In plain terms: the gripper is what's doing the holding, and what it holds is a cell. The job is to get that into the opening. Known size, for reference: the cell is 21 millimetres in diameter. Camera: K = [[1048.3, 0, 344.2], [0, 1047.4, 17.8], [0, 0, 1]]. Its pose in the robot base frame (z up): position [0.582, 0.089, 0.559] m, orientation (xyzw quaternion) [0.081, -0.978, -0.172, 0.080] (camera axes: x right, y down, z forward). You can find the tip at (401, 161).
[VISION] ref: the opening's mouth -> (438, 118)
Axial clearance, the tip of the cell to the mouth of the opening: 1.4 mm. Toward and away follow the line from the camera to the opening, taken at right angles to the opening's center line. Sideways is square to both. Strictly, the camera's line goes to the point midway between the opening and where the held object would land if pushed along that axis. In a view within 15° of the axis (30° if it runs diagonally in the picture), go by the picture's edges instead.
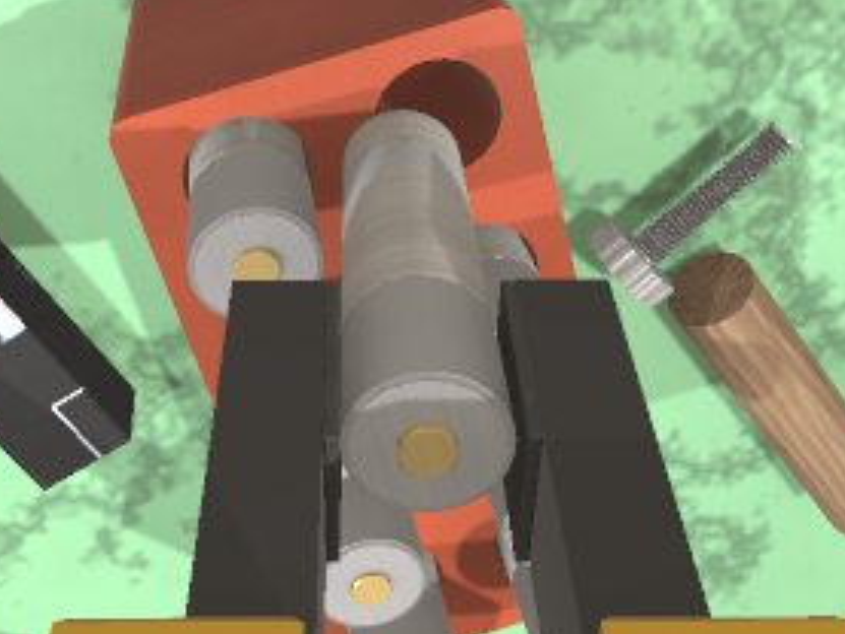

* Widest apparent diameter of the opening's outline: 130 px
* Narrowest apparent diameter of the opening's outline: 114 px
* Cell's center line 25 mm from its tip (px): (408, 237)
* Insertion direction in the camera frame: [-0.13, -0.35, 0.93]
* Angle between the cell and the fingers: 9°
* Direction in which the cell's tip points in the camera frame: [0.01, -0.35, 0.94]
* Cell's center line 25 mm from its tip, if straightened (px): (429, 237)
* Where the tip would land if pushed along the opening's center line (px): (400, 158)
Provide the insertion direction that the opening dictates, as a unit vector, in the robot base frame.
[0.00, 0.00, -1.00]
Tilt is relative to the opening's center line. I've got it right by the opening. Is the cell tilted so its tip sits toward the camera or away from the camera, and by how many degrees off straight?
Tip away from the camera, 3°
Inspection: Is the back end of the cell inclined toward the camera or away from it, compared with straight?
The back end is inclined 3° toward the camera.
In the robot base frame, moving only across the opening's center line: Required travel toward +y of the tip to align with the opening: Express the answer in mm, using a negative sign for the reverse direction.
-8.7
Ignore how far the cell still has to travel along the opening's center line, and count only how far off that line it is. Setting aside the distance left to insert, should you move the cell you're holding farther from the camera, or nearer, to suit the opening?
Nearer
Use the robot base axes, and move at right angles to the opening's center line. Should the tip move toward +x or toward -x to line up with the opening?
-x
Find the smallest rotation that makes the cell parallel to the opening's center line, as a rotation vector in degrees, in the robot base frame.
[1, -8, 0]
